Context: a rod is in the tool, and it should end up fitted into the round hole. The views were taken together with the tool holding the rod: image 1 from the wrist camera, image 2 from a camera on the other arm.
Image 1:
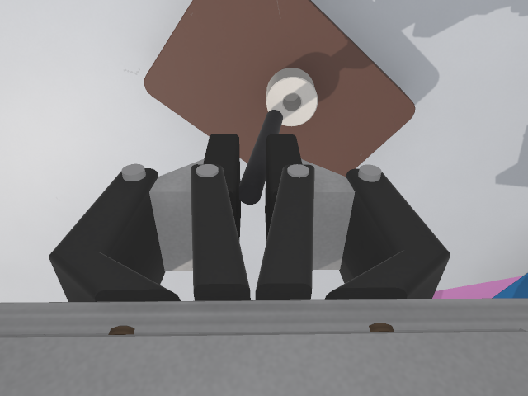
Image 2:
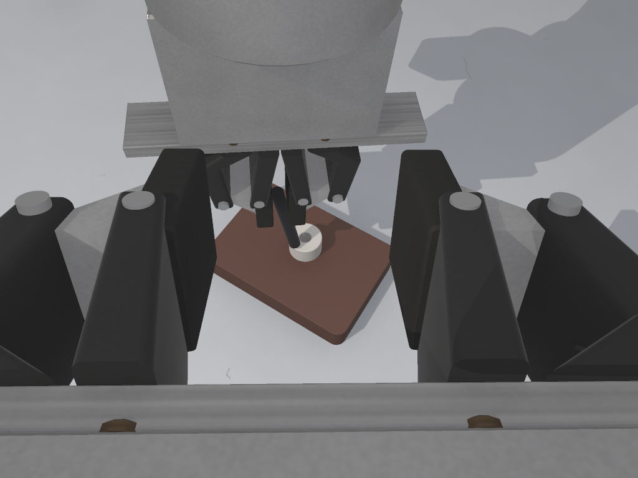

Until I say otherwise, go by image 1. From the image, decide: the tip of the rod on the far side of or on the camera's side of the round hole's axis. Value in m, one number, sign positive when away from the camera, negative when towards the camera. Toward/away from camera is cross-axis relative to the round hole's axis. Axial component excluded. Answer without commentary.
+0.0040
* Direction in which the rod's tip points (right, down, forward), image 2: [0.12, 0.48, 0.87]
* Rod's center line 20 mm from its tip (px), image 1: [266, 142]
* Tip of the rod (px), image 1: [274, 117]
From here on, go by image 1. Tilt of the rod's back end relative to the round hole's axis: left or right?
Left
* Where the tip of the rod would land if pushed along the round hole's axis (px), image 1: [274, 115]
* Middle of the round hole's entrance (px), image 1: [292, 102]
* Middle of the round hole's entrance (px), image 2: [305, 237]
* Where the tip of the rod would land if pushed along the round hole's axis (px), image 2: [294, 245]
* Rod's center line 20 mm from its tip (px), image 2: [288, 224]
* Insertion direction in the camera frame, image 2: [-0.02, 0.51, 0.86]
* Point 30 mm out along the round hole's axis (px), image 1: [297, 139]
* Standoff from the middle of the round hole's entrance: 0.0024 m
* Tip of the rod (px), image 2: [294, 243]
